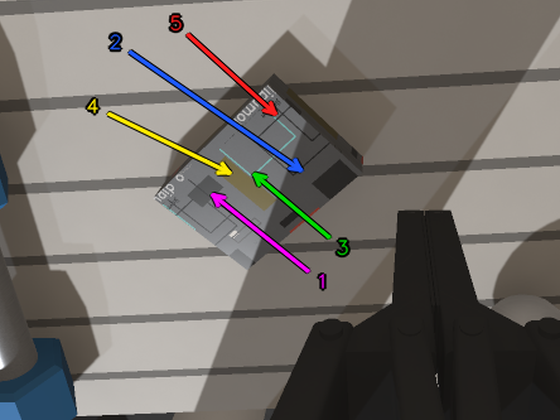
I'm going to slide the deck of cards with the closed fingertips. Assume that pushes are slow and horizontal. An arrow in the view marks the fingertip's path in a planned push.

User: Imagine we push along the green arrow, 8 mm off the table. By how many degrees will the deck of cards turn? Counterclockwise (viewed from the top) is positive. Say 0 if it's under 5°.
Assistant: 0
